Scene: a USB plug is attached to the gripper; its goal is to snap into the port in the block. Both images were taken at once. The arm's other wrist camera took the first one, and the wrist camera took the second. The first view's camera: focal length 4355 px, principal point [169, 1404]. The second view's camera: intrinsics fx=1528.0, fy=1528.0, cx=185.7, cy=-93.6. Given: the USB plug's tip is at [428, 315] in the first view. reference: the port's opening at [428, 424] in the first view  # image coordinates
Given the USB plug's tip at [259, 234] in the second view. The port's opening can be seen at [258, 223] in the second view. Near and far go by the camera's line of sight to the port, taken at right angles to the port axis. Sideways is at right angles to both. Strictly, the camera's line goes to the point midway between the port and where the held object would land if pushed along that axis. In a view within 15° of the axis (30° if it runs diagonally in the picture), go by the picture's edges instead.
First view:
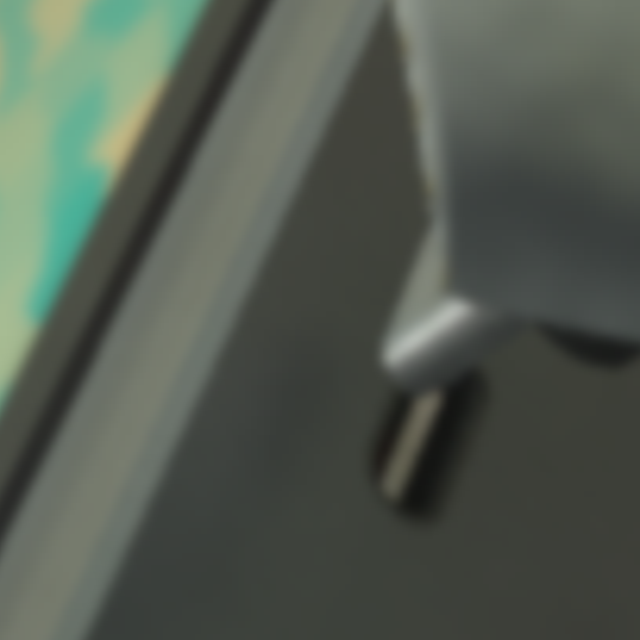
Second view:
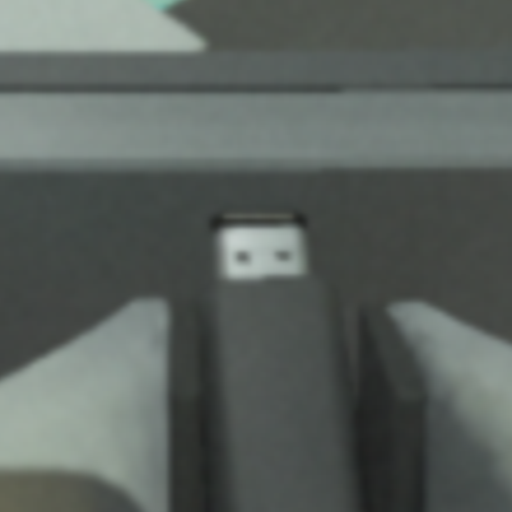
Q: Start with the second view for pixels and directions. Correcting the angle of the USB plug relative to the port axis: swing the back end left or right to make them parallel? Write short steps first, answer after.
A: Tip at [259, 234]
20 mm back along its center line: [279, 434]
If it were straight, that would be at [272, 435]
The difference has a component of 7.1 px right
At about 12.12 px/mm, that's 7.1 / 12.12 = 0.6 mm
Its back end leans asin(0.6 / 20) = 2° that way, so its tip points left
=> left
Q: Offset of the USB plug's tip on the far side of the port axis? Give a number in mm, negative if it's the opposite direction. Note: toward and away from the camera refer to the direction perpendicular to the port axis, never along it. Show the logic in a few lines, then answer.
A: The second view: tip at [259, 234], port at [258, 223]
The first view: tip at [428, 315], port at [428, 424]
Let g be the gap along the axis, d the offset away from the second view's camera, and s the offset to the right in the second view
s ≈ 0.0 mm
In the second view it looks 1.0 mm out along the axis: 0.81 g + 0.59 d = 1.0
In the first view it looks -3.1 mm across the axis (down is positive): 0.89 d - 0.45 s = -3.1
Solving: g = 3.8 mm, d = -3.5 mm
=> -3.5
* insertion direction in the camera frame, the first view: [-0.62, 0.30, 0.73]
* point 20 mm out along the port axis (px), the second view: [271, 415]
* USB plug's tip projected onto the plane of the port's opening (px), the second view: [256, 201]
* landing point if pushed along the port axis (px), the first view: [356, 366]
